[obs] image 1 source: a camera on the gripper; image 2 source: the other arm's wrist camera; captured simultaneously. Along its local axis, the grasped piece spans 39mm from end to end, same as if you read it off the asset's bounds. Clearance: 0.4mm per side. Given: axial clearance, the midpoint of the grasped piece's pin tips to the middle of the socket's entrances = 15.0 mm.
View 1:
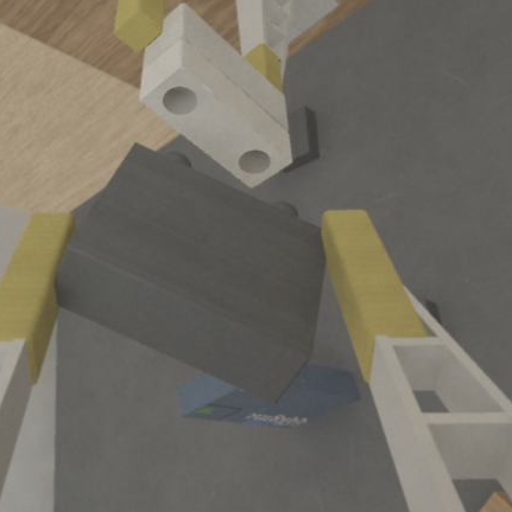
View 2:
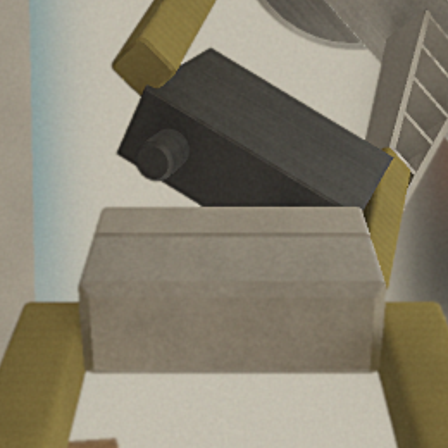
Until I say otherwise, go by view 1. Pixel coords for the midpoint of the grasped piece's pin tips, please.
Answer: (229, 188)

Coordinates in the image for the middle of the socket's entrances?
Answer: (218, 132)

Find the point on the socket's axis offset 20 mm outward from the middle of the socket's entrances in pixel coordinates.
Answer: (219, 203)

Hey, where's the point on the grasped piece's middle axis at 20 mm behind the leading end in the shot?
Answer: (205, 251)

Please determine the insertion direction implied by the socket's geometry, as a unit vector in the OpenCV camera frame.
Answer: [0.01, -0.74, 0.67]

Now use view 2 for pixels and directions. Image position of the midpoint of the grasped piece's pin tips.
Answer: (217, 202)

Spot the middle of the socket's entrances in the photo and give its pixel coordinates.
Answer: (231, 247)

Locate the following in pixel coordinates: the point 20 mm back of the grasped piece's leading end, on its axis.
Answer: (256, 162)

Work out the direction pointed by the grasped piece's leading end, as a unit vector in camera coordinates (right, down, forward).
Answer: [-0.31, 0.44, -0.84]

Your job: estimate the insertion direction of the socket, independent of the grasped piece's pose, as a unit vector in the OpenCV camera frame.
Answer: [0.00, 0.48, -0.88]

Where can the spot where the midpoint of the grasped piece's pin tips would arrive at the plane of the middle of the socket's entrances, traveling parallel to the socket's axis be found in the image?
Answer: (215, 243)

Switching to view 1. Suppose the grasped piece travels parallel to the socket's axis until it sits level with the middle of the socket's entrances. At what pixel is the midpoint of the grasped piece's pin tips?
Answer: (228, 136)

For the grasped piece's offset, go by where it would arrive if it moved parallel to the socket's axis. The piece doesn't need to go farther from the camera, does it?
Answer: No, it doesn't.

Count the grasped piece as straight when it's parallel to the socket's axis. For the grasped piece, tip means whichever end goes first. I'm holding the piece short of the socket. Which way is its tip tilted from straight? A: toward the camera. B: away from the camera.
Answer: B

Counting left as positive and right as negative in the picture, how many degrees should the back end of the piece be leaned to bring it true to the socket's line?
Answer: -13°

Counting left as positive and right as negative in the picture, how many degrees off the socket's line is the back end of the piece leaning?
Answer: 13°

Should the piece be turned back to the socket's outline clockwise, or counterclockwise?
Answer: clockwise

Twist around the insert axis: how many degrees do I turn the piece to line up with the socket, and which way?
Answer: 26°, clockwise

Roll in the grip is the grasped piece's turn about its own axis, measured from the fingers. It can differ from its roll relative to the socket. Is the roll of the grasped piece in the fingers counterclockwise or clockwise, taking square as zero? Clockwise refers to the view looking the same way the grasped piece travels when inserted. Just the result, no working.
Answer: Clockwise
